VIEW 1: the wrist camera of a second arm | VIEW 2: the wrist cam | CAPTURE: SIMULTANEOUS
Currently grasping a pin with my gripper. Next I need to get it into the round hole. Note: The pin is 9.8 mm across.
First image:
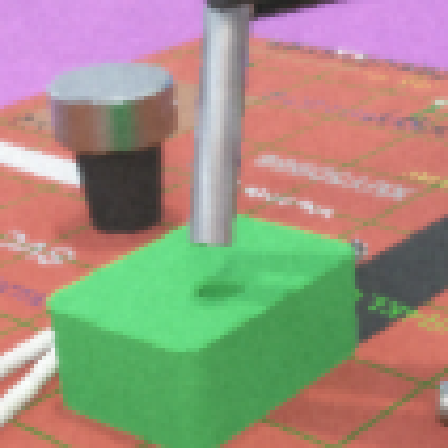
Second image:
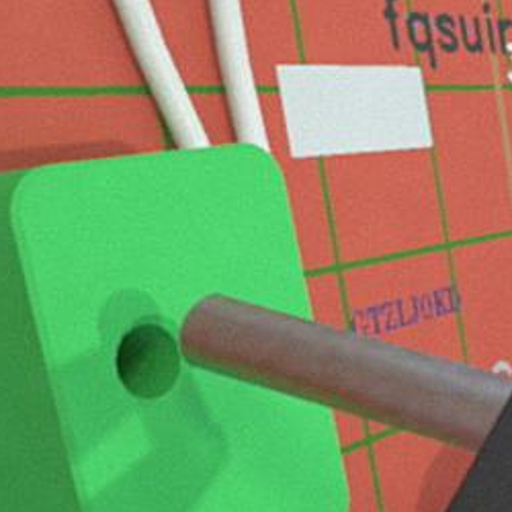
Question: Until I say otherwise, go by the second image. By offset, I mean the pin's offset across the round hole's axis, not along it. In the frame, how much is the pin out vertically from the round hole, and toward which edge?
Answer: 4 mm, toward the top edge
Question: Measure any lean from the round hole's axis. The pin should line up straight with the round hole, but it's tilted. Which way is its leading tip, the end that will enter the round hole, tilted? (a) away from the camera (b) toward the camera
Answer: b
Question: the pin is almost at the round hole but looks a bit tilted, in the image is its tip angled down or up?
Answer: its tip is angled up.
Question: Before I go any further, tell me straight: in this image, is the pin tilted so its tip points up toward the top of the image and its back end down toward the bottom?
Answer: Yes
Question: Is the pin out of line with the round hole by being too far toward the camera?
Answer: Yes
